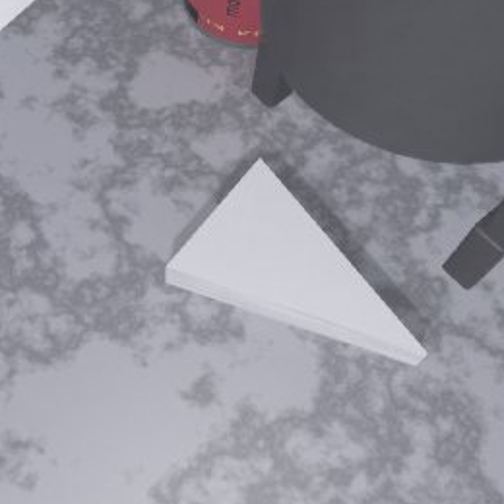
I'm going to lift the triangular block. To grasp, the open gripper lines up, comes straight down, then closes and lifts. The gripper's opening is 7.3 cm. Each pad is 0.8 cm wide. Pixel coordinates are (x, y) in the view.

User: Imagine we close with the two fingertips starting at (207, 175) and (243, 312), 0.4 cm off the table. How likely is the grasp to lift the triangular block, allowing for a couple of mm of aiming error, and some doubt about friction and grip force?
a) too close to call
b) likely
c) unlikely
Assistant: a
